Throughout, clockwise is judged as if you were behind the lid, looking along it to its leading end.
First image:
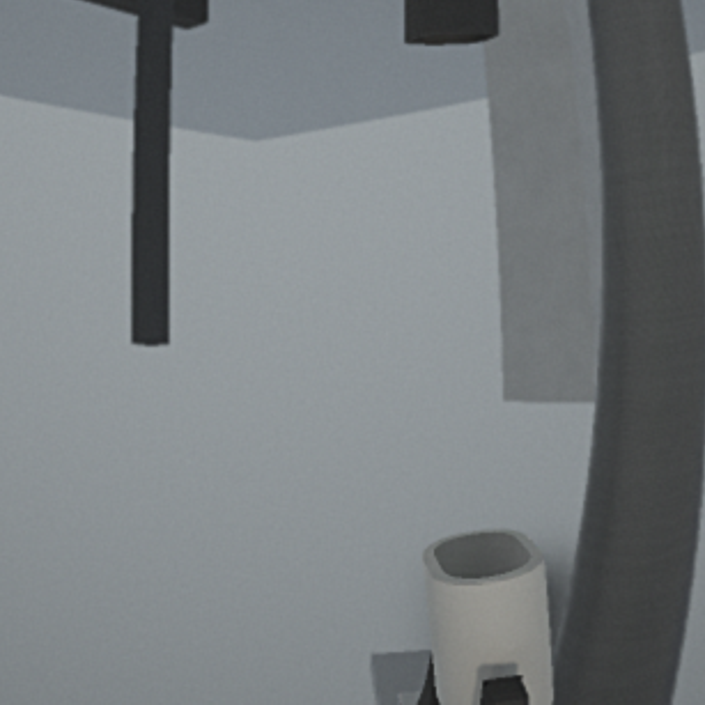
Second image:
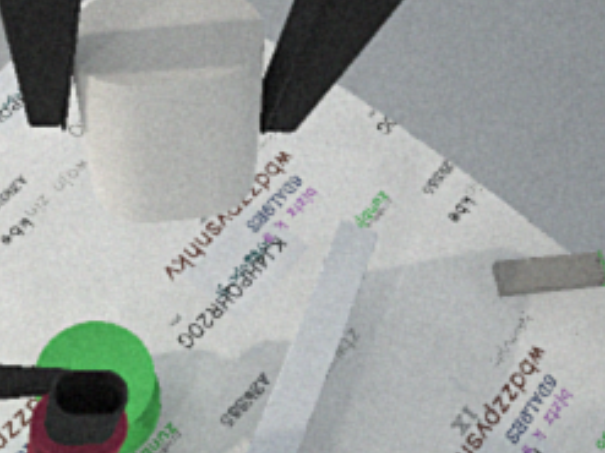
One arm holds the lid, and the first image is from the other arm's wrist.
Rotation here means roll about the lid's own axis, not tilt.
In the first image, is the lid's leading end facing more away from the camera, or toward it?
toward
